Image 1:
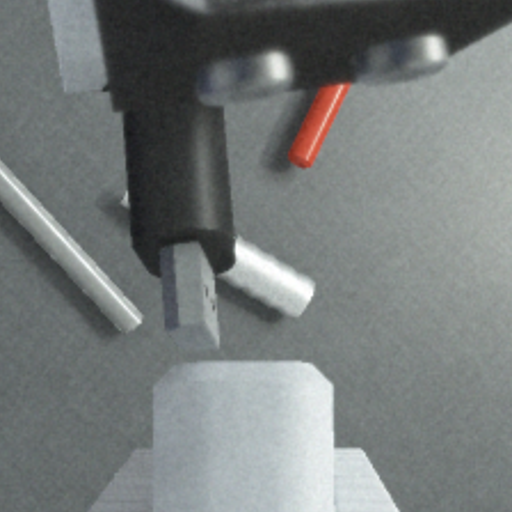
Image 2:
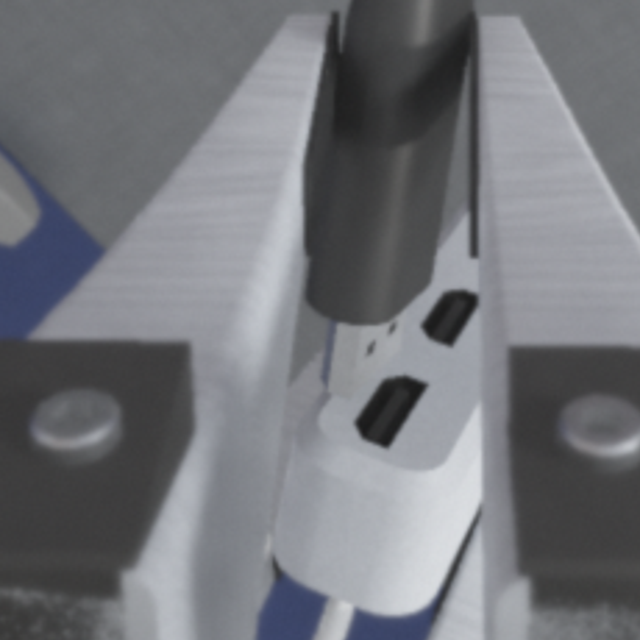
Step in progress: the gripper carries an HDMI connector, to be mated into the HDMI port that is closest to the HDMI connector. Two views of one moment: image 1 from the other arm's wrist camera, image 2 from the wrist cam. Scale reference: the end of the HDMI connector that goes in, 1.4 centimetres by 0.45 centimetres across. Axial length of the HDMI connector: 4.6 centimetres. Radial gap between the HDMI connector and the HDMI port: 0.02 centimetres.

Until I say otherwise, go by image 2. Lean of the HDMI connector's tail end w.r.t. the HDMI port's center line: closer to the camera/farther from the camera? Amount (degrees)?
Farther, 5.5 degrees
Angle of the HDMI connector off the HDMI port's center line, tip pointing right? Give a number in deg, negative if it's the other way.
+3.4
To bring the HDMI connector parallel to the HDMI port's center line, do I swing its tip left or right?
Left
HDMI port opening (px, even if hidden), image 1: x=232, y=370
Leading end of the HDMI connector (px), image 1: x=192, y=339
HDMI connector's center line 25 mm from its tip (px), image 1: x=175, y=120
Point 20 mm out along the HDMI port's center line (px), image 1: x=231, y=189
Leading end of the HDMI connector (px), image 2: x=357, y=368
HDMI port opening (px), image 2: x=389, y=407
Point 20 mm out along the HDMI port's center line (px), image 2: x=425, y=245
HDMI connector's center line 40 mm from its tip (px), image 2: x=411, y=17
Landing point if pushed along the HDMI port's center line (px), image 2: x=351, y=395
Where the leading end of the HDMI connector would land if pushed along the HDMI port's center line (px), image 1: x=192, y=370
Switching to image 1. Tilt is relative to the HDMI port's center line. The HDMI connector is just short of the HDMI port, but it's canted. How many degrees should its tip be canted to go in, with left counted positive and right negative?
+4.3°
